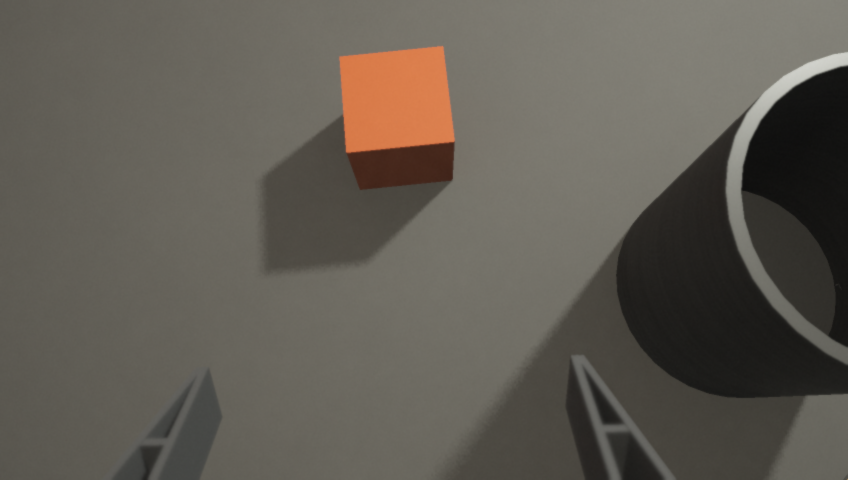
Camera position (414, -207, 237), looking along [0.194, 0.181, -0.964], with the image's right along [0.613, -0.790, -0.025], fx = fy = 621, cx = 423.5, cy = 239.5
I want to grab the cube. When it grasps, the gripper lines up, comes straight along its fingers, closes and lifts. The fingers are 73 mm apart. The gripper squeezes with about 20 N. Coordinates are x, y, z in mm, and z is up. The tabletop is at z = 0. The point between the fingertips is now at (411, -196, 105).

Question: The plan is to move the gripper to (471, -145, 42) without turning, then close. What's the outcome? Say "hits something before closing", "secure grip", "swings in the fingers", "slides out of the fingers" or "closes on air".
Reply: closes on air
